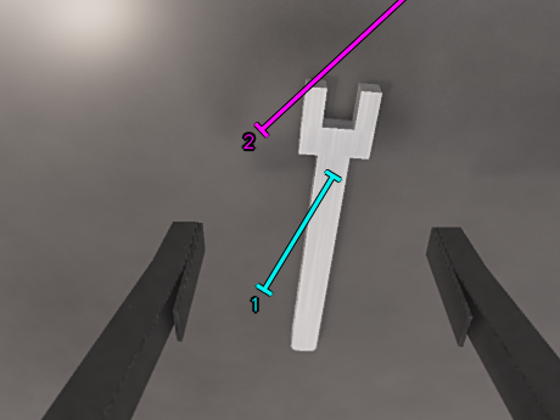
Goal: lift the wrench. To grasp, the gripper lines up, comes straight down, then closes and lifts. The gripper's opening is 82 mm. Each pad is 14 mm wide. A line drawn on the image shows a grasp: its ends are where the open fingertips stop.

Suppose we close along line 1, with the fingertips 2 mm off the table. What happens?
A finger hits the wrench on the way in.
